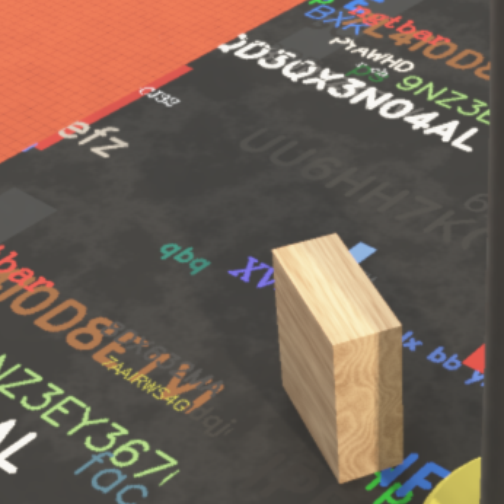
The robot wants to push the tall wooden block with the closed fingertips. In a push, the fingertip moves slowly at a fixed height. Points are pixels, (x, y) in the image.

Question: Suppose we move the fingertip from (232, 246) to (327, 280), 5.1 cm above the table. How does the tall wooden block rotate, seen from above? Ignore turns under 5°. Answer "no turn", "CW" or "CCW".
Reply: CW

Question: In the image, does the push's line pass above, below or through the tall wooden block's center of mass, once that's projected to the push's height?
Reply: Above it

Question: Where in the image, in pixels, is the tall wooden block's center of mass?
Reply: (337, 357)

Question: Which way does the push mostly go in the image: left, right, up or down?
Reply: right
